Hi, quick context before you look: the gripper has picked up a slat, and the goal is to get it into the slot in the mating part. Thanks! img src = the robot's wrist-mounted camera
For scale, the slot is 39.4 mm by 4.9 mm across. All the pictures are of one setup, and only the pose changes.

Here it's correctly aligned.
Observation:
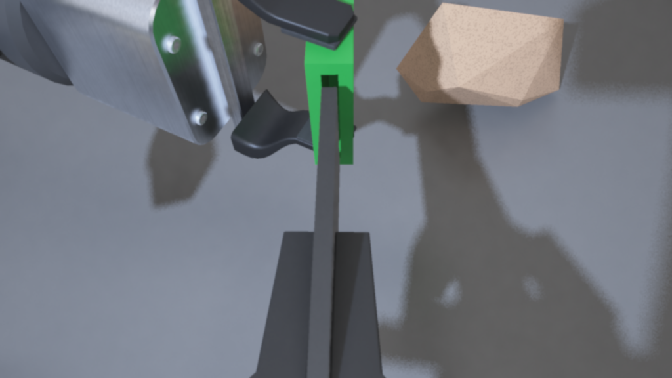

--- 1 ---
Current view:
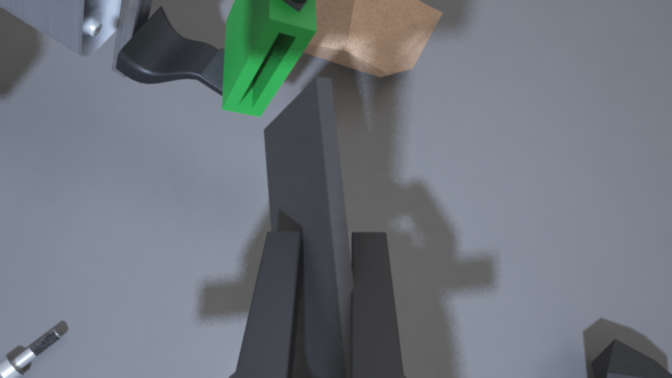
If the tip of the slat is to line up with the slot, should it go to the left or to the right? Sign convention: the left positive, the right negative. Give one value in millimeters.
8.5
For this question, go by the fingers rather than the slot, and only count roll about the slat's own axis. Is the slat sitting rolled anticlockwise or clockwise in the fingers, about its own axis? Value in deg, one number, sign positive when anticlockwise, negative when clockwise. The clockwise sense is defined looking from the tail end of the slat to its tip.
-29
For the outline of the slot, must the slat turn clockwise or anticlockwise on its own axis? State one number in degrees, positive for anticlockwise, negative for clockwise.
1
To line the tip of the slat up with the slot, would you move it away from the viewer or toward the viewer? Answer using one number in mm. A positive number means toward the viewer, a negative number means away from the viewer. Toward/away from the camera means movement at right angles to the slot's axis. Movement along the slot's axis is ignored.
-4.0
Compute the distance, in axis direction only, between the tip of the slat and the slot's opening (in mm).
13.1

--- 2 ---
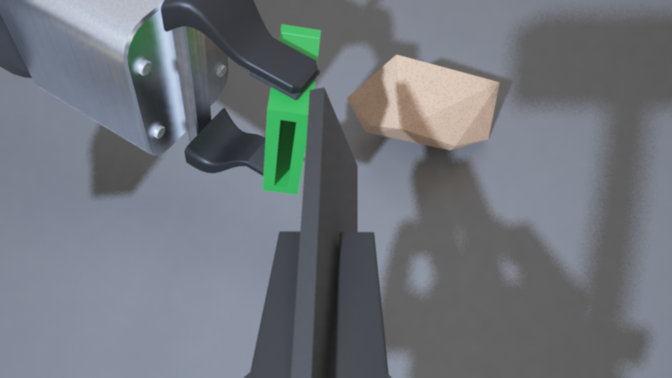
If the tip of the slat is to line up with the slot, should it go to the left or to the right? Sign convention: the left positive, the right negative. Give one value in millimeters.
15.4
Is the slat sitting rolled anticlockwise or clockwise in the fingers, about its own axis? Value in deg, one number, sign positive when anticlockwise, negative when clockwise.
14
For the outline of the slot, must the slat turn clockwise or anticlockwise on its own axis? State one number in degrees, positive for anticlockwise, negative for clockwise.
-24
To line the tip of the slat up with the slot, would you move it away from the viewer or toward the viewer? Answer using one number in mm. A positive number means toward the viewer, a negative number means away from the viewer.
-20.3
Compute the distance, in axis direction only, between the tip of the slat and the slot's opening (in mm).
2.2

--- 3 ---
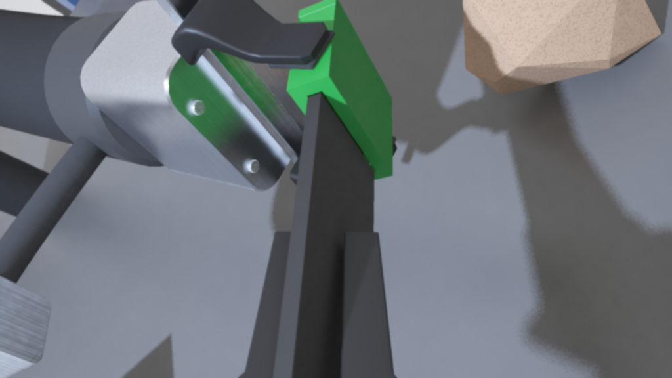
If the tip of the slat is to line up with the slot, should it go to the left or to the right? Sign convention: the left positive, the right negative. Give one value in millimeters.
-0.2
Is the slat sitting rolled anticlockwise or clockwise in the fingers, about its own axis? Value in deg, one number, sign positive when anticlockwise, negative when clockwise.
25
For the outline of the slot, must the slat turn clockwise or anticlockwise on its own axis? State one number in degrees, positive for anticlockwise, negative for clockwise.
0
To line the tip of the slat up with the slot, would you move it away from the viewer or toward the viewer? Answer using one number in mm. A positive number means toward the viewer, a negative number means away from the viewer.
0.1
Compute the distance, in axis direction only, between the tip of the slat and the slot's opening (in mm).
0.2
